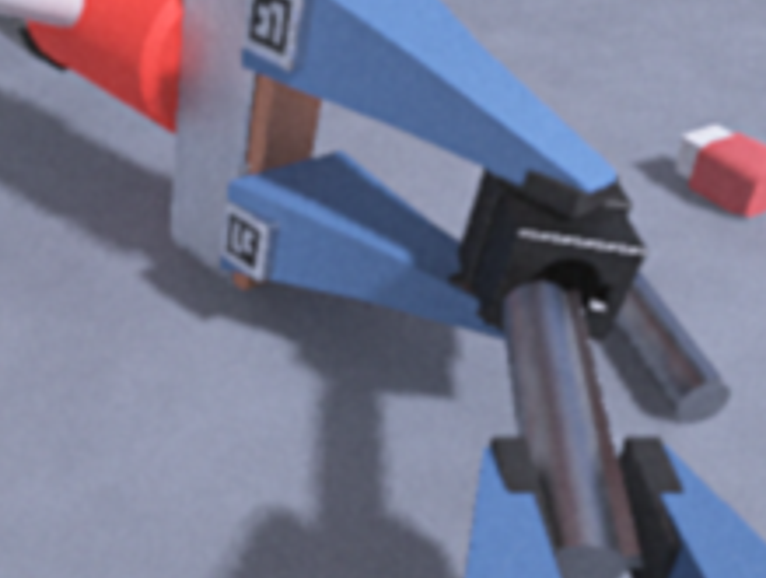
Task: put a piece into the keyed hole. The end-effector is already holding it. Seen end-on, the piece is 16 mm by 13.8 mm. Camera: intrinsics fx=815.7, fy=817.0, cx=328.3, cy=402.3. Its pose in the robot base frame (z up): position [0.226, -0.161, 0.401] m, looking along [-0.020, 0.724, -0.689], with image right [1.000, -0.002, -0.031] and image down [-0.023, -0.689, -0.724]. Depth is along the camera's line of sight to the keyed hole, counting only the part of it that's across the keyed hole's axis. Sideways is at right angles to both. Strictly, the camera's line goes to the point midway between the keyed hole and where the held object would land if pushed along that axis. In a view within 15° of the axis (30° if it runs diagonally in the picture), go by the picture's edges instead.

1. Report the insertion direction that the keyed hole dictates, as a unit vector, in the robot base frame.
[-0.01, 1.00, -0.05]
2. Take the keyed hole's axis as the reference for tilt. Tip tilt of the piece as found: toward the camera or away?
As found, the tip is tilted 4° toward the camera.
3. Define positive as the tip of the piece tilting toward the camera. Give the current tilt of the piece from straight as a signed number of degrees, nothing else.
4
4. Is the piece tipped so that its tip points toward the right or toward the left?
Its tip points toward the right.
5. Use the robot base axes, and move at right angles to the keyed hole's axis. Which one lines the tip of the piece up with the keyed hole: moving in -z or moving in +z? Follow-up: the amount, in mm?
+z, 1.1 mm
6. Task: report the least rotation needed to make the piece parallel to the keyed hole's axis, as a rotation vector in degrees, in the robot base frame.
[-6, 0, 4]
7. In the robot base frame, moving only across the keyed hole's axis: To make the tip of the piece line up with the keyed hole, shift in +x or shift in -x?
+x
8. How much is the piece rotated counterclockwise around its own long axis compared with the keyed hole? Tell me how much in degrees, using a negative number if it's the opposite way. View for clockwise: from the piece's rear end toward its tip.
+34
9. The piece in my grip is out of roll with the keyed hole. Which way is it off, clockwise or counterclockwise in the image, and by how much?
Counterclockwise, by 34°.
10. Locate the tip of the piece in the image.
(535, 308)
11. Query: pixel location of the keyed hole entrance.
(564, 290)
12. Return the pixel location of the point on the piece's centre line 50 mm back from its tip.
(569, 504)
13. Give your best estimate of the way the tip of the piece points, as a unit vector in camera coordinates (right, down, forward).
[0.06, -0.73, 0.68]
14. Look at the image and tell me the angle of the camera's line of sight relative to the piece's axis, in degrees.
41°
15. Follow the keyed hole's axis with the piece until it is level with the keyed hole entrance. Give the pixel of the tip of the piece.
(530, 296)
